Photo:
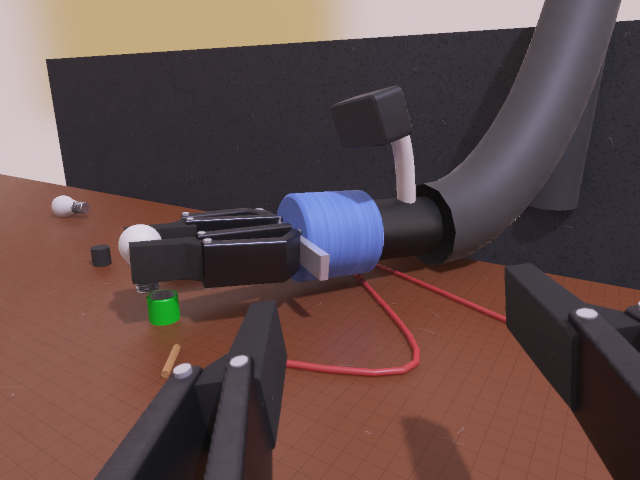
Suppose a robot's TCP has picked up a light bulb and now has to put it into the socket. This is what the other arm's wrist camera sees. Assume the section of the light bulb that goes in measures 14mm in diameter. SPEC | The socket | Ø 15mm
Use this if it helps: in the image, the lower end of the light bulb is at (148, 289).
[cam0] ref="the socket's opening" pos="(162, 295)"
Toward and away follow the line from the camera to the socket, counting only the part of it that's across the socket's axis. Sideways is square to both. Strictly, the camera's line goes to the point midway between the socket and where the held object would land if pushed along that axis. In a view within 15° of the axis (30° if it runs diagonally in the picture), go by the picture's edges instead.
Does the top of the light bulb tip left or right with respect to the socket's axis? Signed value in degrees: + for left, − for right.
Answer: 3

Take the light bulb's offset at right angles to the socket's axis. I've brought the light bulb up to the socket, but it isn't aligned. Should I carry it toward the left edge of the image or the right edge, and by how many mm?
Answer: The right edge, 7.8 mm
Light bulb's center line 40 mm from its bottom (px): (137, 228)
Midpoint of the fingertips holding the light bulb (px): (128, 254)
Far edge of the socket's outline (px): (161, 290)
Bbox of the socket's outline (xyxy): [149, 290, 174, 300]
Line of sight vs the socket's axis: 67 deg
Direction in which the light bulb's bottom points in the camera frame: [0.05, 0.95, 0.30]
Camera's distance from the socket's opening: 30.8 cm
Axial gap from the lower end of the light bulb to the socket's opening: 0.0030 m
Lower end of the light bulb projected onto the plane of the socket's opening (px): (148, 294)
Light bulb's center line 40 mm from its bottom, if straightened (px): (141, 228)
